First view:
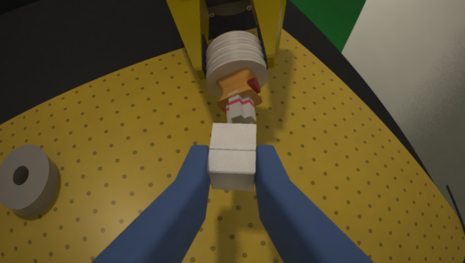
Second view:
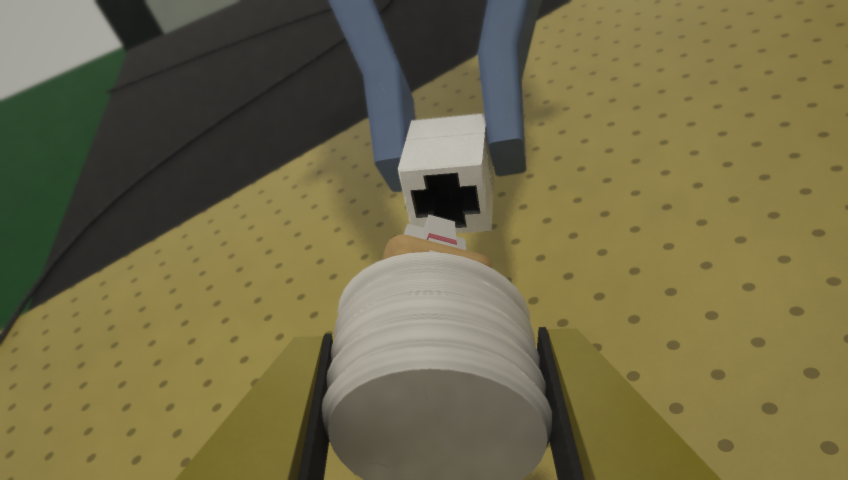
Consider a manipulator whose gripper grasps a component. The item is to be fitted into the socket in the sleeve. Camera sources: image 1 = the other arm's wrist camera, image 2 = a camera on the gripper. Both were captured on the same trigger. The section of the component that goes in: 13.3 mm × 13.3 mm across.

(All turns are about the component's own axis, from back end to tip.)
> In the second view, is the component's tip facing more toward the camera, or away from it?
Away

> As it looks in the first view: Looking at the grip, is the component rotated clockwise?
No

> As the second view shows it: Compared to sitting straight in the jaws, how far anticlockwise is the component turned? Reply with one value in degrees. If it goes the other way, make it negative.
-20

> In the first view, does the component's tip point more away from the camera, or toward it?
Toward

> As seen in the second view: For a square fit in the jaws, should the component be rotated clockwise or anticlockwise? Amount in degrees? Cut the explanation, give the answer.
Anticlockwise, 20 degrees
